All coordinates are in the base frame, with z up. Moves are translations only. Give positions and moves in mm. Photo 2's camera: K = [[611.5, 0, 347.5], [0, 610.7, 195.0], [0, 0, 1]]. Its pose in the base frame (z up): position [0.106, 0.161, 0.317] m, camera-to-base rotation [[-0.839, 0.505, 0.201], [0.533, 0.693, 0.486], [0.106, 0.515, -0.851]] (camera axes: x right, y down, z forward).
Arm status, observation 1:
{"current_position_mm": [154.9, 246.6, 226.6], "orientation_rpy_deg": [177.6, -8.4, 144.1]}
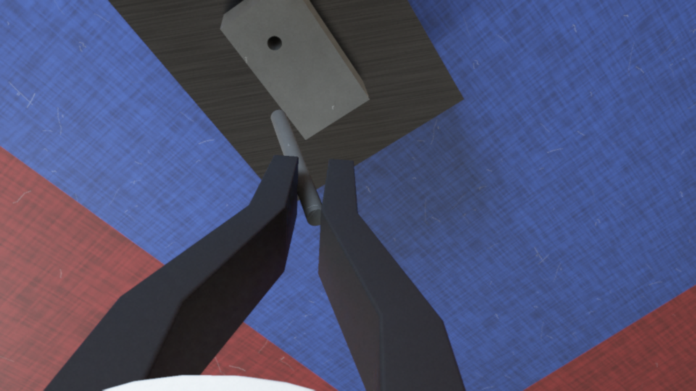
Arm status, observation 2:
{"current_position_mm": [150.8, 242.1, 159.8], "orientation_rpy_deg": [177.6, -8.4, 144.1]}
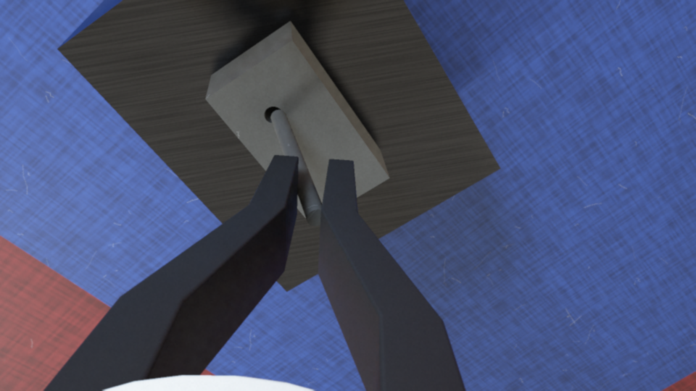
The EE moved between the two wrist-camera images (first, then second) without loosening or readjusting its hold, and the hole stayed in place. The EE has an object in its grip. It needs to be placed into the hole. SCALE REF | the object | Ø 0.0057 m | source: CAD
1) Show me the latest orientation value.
[177.6, -8.4, 144.1]

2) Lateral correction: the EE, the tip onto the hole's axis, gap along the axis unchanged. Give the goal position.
[152.3, 241.0, 159.8]

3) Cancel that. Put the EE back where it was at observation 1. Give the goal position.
[154.9, 246.6, 226.6]
